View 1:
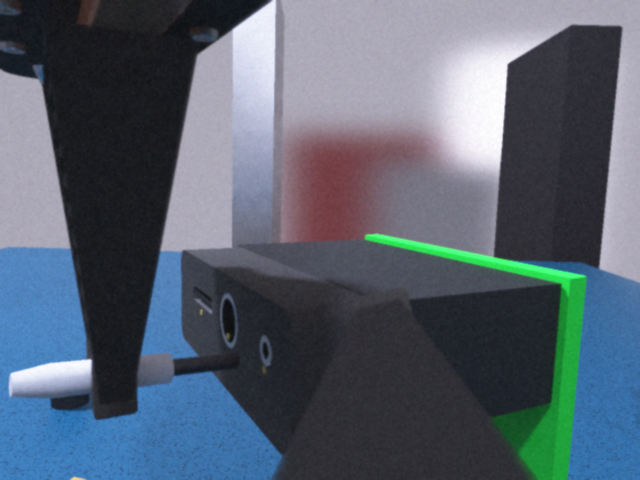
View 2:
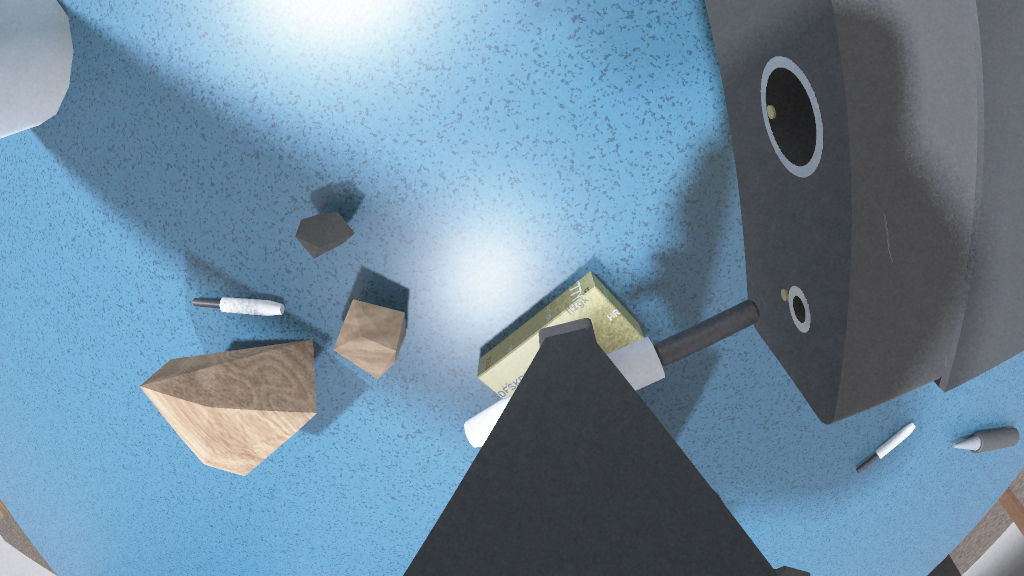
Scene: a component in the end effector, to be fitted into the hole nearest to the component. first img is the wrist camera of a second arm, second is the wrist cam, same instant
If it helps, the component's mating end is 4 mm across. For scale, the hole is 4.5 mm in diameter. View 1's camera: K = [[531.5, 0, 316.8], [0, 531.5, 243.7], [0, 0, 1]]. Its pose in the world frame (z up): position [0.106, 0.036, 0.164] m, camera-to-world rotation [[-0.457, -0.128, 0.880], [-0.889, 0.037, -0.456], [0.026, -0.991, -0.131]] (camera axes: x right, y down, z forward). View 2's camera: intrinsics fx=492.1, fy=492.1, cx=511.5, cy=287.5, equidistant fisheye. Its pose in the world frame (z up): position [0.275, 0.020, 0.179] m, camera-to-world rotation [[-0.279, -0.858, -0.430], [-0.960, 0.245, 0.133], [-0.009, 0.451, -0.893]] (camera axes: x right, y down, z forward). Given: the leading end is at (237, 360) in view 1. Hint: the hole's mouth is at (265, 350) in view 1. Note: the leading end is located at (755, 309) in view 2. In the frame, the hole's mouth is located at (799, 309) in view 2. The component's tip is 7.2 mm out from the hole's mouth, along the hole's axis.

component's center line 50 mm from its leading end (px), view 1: (11, 385)
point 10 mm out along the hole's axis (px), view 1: (228, 355)
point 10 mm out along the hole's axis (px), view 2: (744, 325)
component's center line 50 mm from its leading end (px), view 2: (471, 434)
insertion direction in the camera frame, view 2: [0.96, -0.25, -0.13]
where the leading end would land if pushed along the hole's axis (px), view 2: (794, 297)
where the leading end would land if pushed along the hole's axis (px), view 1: (264, 356)

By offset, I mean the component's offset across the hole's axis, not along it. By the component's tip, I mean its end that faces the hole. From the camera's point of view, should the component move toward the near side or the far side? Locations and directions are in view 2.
Toward the near side.

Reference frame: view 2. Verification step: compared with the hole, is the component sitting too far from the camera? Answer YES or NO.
YES

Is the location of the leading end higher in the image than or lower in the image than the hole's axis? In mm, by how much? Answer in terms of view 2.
higher, 2.0 mm

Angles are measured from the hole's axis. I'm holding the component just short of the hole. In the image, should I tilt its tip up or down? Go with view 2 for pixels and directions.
Down

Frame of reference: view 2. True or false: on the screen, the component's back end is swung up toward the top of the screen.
False

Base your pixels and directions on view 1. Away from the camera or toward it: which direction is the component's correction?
Toward the camera.
